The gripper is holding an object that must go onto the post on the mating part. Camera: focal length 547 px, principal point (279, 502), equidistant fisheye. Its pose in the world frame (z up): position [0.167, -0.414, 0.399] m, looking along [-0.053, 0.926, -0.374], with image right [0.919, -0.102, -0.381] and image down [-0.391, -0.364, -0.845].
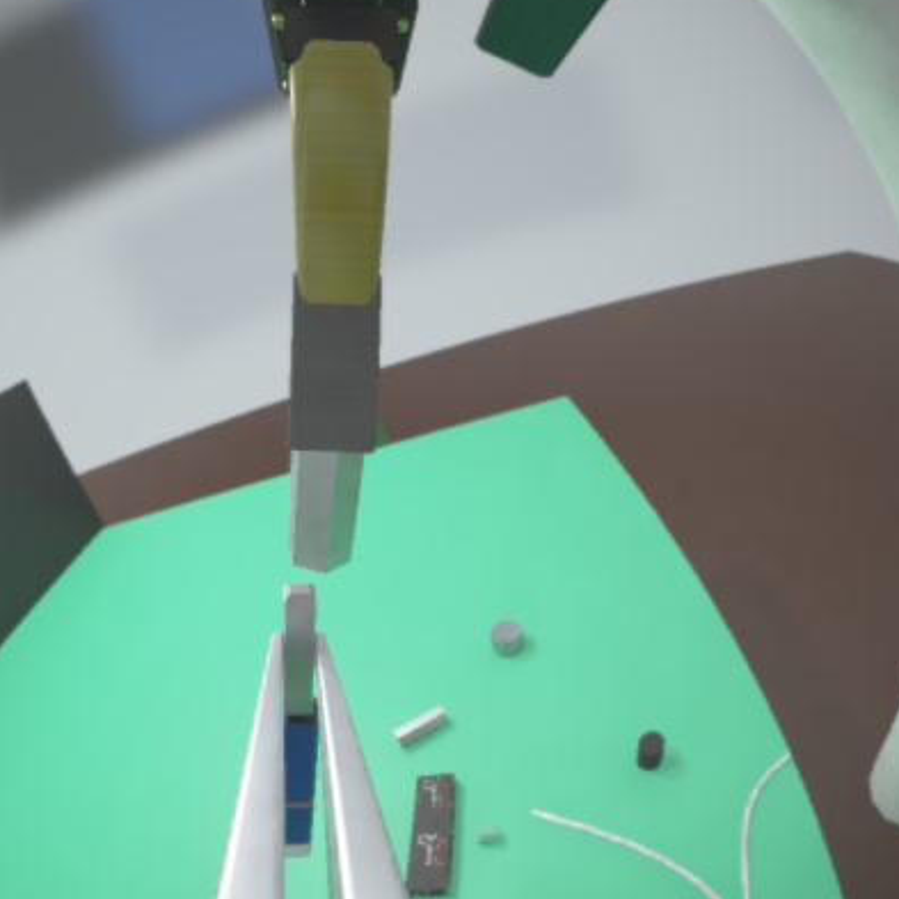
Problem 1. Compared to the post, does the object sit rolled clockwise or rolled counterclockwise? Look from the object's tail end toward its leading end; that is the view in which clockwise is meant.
Clockwise

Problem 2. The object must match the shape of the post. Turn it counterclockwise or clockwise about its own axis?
Counterclockwise

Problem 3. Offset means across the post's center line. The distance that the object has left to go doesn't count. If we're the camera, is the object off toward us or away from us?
away from us

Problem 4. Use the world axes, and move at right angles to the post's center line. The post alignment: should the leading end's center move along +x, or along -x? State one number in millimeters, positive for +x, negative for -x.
-5.0

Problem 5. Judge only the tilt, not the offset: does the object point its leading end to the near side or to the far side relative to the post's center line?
Far side

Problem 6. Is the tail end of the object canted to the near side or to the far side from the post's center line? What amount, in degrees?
Near side, 11 degrees

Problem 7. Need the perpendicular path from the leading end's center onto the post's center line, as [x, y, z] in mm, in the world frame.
[-5.0, -1.4, 2.1]

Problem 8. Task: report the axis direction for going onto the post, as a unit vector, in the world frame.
[-0.38, 0.00, -0.92]

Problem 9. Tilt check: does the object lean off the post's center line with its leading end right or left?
Left

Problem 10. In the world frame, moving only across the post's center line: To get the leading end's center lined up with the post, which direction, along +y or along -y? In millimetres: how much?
-y, 1.4 mm

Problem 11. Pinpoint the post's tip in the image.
(299, 588)

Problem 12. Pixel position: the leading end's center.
(318, 553)

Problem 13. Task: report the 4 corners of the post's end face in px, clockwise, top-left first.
(286, 581), (312, 581), (314, 595), (286, 595)

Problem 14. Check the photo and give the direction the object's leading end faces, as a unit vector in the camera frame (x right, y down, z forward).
[-0.03, 0.85, 0.53]

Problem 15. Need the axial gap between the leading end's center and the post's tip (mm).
10.2 mm

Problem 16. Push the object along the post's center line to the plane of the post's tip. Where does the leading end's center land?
(317, 585)
